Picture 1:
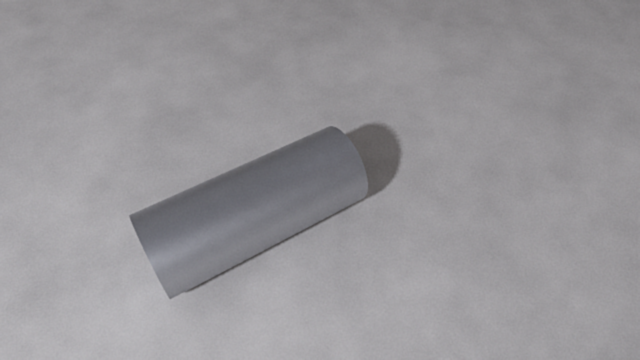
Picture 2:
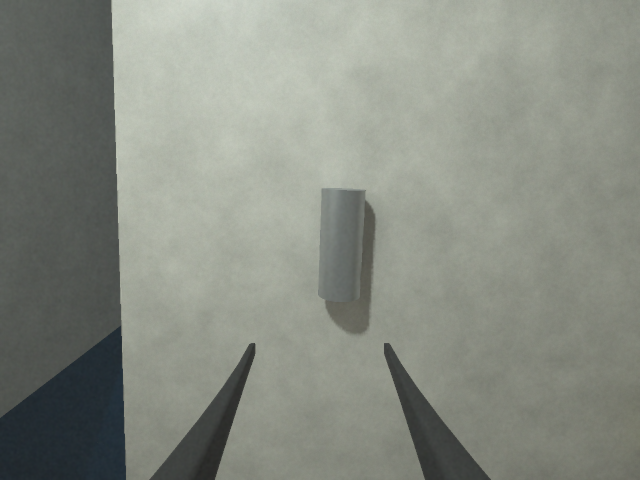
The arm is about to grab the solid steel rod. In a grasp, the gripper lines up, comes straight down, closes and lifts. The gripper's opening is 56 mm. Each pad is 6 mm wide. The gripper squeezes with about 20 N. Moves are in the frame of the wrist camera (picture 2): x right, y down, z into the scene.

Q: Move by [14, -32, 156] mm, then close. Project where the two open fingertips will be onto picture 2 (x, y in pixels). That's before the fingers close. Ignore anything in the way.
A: [303, 257] and [367, 256]

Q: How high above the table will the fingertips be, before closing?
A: 6 mm

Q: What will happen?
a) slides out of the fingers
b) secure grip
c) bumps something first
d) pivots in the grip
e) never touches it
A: b

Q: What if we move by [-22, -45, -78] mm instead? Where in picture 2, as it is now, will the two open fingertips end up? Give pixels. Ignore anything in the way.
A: [89, 251] and [347, 250]

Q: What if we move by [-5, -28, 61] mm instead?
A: [265, 272] and [358, 271]

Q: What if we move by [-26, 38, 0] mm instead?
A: [195, 434] and [323, 434]

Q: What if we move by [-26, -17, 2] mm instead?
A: [198, 307] and [324, 306]

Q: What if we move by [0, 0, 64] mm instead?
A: [274, 316] and [365, 316]

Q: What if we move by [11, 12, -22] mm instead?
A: [274, 397] and [423, 397]

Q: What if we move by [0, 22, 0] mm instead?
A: [255, 398] and [383, 397]

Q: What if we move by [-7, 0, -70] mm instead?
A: [174, 435] and [407, 435]
